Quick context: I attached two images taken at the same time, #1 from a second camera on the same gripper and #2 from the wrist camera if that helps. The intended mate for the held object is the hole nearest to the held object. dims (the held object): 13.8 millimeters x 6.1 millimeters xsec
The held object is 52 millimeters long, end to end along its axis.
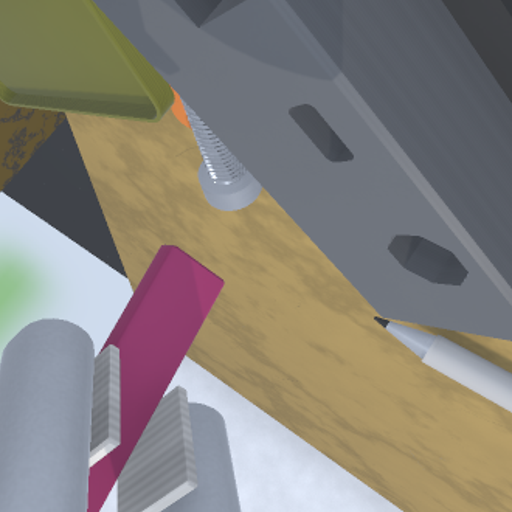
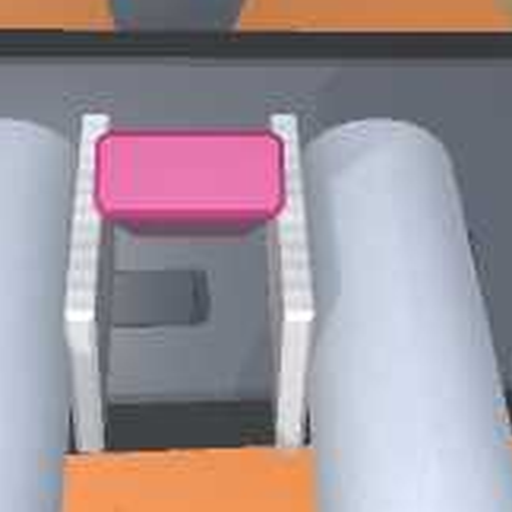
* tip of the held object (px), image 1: [194, 262]
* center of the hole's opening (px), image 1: [320, 134]
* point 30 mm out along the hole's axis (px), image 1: [230, 255]
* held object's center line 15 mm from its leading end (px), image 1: [155, 330]
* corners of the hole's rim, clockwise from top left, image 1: [284, 109], [310, 102], [357, 159], [330, 163]
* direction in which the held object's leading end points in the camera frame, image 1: [0.50, -0.85, 0.17]
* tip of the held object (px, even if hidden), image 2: [189, 208]
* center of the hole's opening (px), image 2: [154, 298]
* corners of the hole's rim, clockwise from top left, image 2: [98, 270], [208, 268], [210, 325], [98, 328]
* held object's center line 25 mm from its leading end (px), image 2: [189, 195]
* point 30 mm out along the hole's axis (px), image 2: [185, 301]
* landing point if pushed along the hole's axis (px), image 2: [155, 221]
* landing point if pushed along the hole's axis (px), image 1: [287, 140]
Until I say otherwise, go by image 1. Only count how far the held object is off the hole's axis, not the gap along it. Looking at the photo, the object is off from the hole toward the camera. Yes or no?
No
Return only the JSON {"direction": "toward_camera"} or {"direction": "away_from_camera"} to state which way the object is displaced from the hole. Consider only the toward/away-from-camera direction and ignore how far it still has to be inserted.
{"direction": "away_from_camera"}
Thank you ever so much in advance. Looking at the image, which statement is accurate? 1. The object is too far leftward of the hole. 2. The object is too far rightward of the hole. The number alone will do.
1
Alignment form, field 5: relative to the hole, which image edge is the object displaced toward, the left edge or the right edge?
Left edge
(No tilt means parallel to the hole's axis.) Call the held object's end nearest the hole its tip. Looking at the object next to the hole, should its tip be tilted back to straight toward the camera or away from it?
Its tip should be tilted back away from the camera.
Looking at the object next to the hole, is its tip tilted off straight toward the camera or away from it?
Its tip is tilted off toward the camera.
